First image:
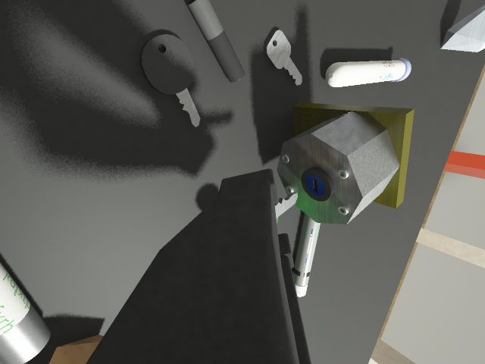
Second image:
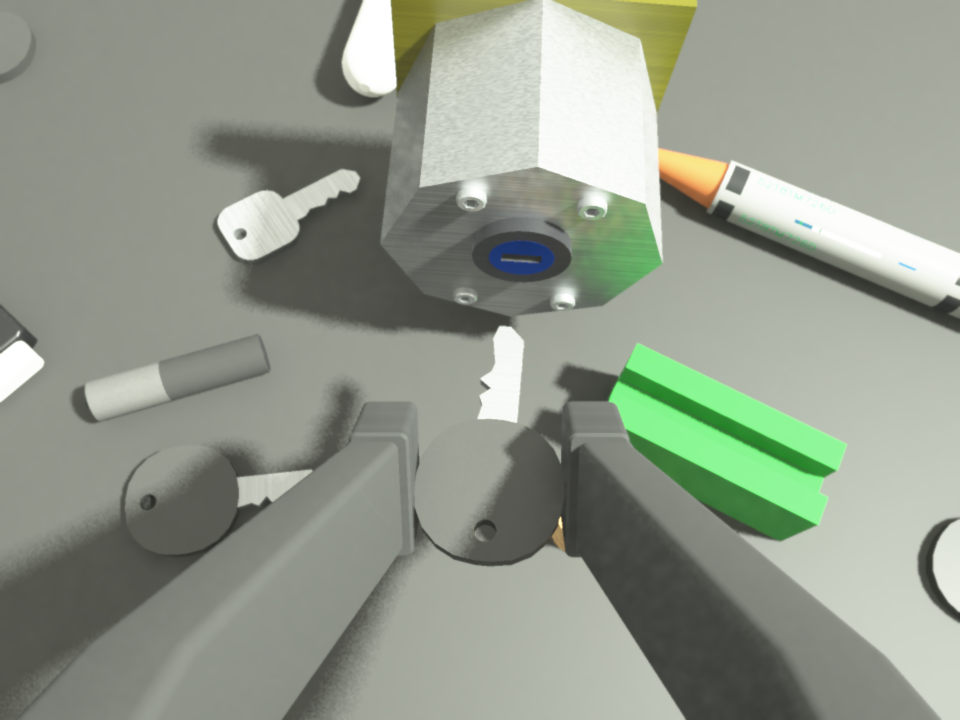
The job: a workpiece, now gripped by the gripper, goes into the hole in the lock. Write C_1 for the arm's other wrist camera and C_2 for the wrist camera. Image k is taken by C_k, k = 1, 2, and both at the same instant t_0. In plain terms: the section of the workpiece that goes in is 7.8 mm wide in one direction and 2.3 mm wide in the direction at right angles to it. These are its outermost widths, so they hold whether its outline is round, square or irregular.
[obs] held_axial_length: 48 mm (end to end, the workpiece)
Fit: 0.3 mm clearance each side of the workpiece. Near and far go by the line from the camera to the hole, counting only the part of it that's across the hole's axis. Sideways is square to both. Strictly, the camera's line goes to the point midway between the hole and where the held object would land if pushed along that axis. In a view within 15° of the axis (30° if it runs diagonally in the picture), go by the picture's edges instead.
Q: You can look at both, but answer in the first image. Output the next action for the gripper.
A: Tilt the workpiece's back end 6° away from the camera, pivoting on its leading end. Turn it 4° clockwise, as seen from its back end. Move the workpiece 2.2 mm down in the image and 1.7 mm away from the camera. Then push it straight in.
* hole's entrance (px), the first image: (315, 185)
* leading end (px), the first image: (295, 194)
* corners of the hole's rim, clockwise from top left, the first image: (312, 178), (317, 179), (317, 192), (313, 191)
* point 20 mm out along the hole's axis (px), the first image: (292, 201)
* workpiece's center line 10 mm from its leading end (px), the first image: (284, 202)
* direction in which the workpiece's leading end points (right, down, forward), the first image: [0.70, -0.40, 0.59]
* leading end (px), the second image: (505, 329)
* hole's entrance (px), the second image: (521, 258)
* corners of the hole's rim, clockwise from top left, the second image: (502, 253), (542, 256), (540, 263), (501, 260)
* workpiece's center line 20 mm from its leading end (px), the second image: (496, 418)
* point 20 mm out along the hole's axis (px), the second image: (518, 344)
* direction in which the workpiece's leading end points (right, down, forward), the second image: [0.10, -0.87, 0.48]
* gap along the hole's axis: 16.8 mm
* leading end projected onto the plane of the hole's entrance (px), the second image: (508, 257)
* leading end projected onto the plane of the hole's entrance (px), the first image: (314, 181)

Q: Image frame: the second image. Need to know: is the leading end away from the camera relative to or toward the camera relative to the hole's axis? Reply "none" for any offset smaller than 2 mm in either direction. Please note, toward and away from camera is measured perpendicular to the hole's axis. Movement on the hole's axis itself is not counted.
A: none
